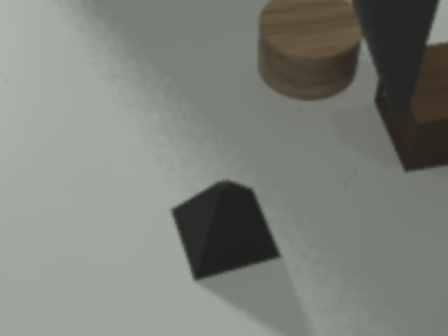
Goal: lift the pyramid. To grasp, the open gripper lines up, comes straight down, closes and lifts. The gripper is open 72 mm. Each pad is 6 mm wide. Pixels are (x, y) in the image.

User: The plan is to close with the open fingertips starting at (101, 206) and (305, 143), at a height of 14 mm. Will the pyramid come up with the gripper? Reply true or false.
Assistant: false
